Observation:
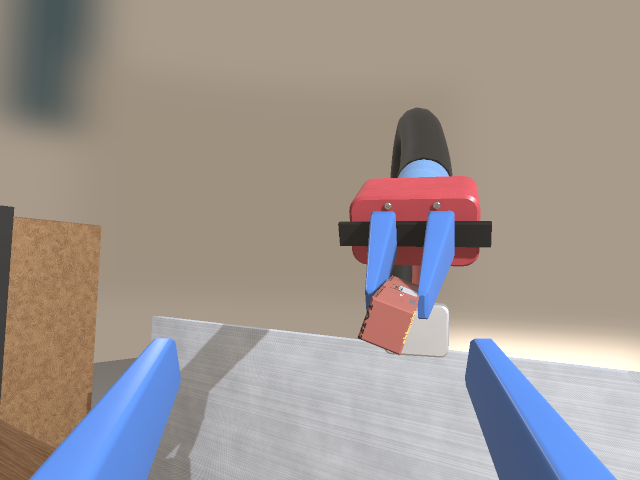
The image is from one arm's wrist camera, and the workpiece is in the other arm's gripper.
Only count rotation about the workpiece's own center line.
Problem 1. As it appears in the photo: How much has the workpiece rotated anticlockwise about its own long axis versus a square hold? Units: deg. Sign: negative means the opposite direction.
-19.3

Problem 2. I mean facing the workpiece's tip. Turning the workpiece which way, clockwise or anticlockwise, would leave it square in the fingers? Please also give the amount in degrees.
19.3° anticlockwise

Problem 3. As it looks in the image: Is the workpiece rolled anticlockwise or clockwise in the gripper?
Clockwise

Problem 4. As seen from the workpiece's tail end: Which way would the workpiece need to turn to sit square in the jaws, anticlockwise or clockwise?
Clockwise
